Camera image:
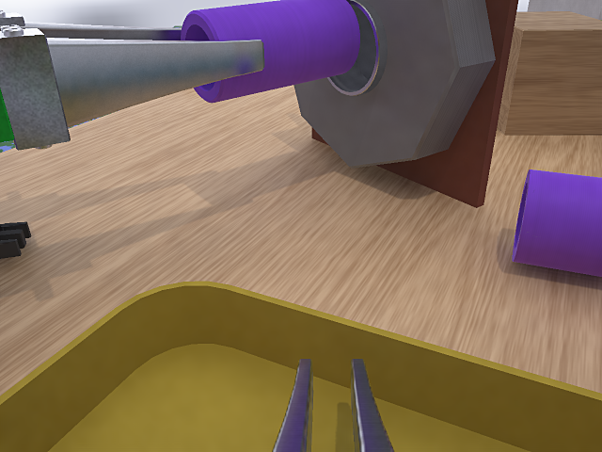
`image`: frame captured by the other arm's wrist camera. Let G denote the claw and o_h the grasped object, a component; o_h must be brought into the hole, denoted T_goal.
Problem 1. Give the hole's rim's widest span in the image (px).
89 px
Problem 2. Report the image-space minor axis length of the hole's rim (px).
55 px
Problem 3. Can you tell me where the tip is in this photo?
(334,35)
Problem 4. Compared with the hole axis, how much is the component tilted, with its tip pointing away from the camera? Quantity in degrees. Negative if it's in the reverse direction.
1
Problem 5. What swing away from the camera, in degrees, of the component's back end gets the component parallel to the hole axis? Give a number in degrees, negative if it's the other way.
1
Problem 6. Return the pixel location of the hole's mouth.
(346,49)
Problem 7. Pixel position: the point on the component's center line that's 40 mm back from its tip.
(269,46)
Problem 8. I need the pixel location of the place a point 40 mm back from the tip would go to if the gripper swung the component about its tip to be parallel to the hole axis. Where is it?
(268,44)
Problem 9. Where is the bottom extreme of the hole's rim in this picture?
(351,92)
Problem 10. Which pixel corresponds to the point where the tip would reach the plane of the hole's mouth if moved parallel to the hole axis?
(337,35)
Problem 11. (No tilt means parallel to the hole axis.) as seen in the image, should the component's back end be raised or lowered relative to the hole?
it should be raised.
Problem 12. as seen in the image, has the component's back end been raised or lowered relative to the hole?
it's been lowered.
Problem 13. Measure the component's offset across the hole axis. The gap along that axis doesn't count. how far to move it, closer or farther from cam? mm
closer, 6.2 mm
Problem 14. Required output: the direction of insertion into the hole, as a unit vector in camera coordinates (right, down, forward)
[0.81, -0.29, 0.51]
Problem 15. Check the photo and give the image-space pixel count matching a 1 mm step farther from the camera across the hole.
1.3
